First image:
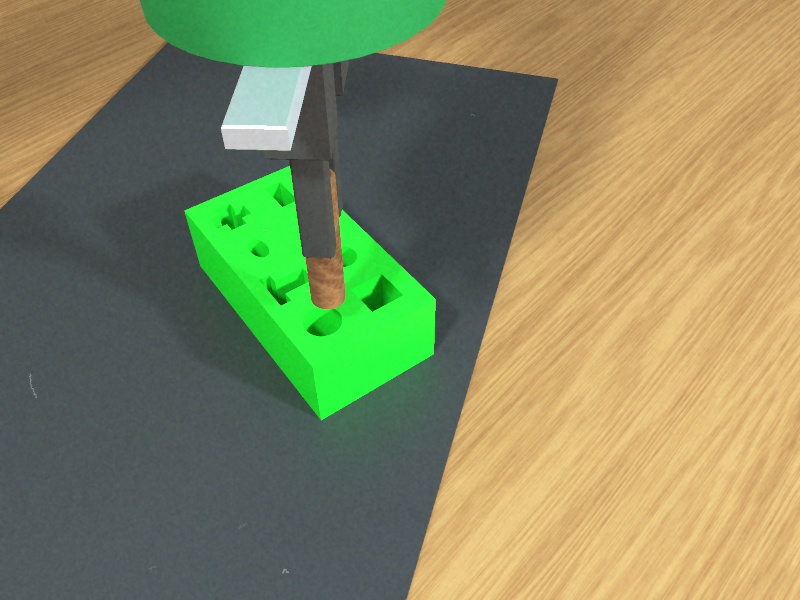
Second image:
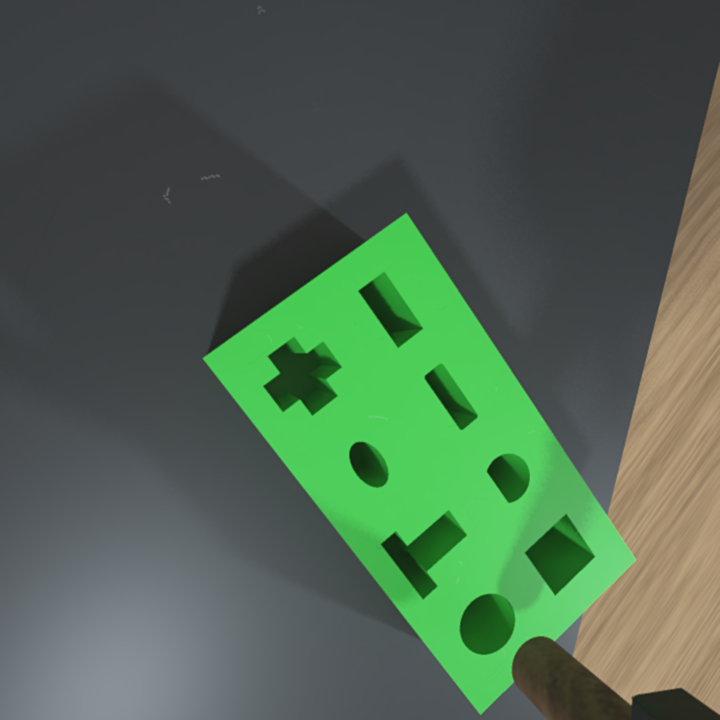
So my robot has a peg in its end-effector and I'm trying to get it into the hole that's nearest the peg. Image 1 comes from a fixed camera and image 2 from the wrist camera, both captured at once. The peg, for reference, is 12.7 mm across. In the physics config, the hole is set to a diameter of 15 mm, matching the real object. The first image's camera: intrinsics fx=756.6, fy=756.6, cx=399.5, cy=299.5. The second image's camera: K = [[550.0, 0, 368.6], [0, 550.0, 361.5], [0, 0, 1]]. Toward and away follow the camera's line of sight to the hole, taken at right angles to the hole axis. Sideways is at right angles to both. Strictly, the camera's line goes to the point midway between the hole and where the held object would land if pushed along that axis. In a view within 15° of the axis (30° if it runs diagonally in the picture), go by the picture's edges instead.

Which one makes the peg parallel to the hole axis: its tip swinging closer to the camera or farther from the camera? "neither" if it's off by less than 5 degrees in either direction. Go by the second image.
neither
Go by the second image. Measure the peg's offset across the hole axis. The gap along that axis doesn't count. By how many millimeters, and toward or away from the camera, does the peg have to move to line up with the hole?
4 mm toward the camera.
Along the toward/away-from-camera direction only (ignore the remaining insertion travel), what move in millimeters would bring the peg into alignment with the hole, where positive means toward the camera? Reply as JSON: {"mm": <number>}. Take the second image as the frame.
{"mm": 4}
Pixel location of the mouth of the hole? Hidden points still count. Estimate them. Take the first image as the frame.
(322, 321)
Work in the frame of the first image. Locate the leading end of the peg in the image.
(328, 298)
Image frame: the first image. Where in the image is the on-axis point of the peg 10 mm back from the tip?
(326, 279)
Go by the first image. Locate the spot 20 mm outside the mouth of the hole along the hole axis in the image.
(317, 284)
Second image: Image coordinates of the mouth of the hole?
(487, 624)
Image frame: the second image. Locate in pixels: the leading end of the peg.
(534, 662)
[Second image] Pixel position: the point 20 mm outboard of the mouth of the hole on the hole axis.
(533, 669)
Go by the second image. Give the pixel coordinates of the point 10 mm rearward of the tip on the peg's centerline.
(562, 688)
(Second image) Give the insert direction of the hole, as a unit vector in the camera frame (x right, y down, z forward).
[-0.27, -0.02, 0.96]
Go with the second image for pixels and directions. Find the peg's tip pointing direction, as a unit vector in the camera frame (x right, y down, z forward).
[-0.27, -0.01, 0.96]
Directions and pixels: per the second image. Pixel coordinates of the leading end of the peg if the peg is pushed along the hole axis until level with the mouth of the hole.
(501, 630)
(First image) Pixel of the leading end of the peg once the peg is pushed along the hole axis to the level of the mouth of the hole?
(331, 325)
